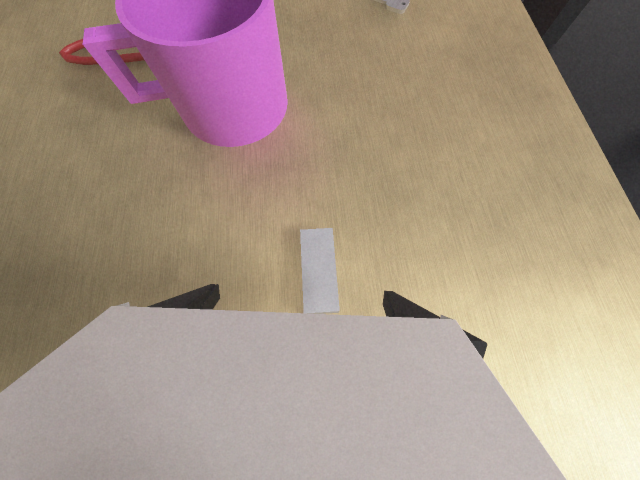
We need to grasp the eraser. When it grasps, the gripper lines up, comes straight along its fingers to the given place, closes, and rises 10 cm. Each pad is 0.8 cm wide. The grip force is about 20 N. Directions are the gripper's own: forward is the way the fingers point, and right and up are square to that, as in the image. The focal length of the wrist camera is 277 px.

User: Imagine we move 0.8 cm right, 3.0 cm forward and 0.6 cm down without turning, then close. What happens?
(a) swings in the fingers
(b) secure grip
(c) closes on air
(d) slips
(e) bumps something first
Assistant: c
